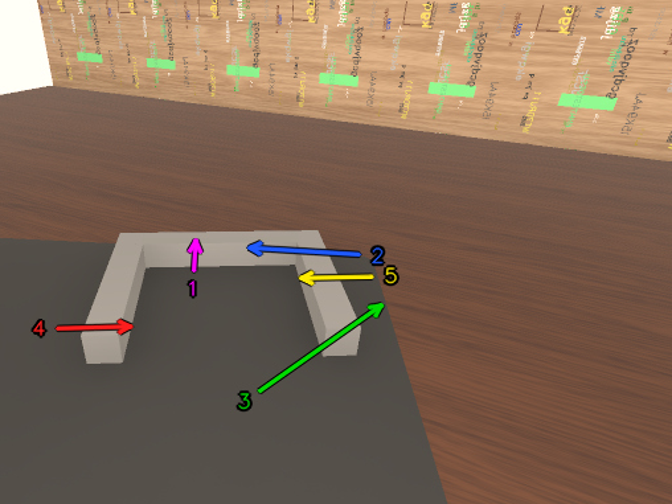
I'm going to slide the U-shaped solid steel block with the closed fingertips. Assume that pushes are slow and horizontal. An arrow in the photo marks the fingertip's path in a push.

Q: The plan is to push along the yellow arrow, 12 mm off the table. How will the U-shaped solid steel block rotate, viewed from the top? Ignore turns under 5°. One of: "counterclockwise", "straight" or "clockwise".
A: straight
